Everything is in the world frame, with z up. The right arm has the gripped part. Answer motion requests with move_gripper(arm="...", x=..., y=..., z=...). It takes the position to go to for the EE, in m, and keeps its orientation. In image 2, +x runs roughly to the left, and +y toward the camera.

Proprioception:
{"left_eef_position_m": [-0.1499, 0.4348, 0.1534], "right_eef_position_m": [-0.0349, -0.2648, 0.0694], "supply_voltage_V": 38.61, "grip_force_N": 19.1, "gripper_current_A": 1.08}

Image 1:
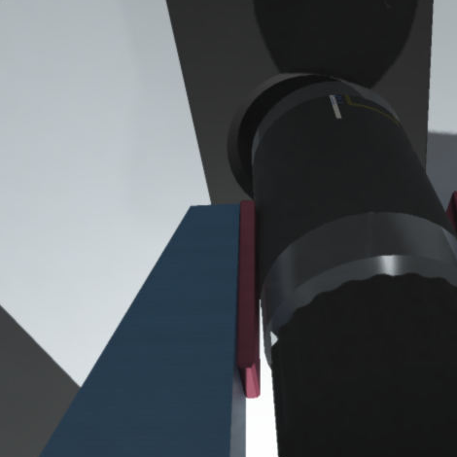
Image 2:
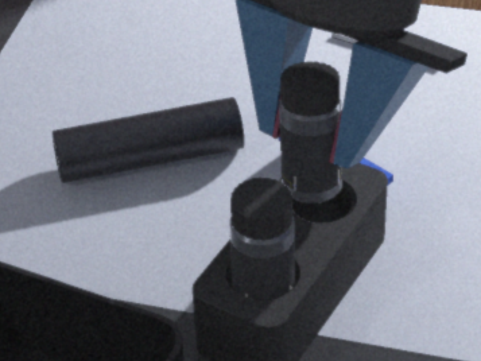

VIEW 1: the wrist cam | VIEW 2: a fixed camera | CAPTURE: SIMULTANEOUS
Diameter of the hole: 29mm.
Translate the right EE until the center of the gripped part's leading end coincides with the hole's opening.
move_gripper(arm="right", x=-0.0395, y=-0.2667, z=0.0609)
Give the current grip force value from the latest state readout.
19.1 N
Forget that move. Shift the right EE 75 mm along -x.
move_gripper(arm="right", x=-0.1099, y=-0.2648, z=0.0694)
